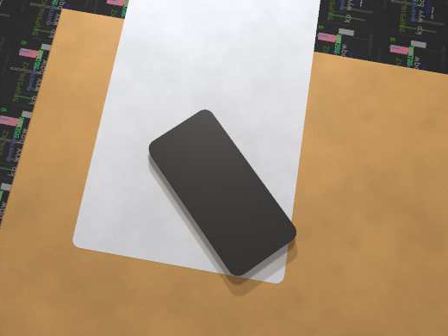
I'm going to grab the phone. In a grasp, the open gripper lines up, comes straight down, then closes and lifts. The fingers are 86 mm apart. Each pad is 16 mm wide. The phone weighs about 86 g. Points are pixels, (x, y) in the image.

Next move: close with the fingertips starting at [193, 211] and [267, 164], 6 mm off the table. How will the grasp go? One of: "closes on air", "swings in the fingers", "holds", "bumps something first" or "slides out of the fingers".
bumps something first
